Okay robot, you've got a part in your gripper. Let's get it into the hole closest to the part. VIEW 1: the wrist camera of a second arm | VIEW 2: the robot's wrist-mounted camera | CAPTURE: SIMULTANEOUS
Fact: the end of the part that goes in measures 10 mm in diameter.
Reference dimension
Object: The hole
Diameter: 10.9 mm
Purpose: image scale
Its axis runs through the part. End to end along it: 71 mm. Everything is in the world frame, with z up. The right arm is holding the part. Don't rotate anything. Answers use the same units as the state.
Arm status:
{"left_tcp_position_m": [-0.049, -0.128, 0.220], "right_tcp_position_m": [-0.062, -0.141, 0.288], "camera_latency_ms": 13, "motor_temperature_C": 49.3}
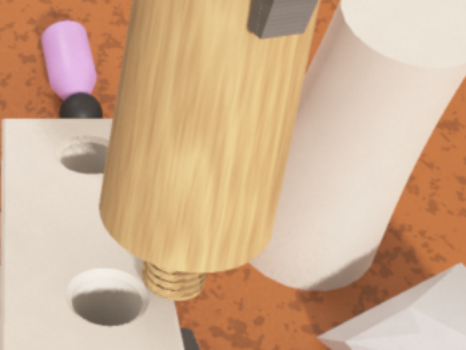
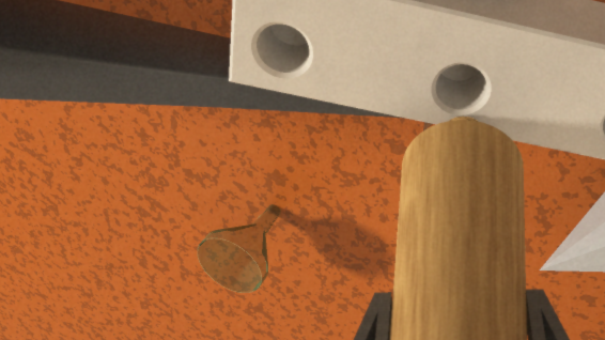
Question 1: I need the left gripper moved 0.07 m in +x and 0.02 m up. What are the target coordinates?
[0.021, -0.128, 0.240]
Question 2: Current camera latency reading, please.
13 ms
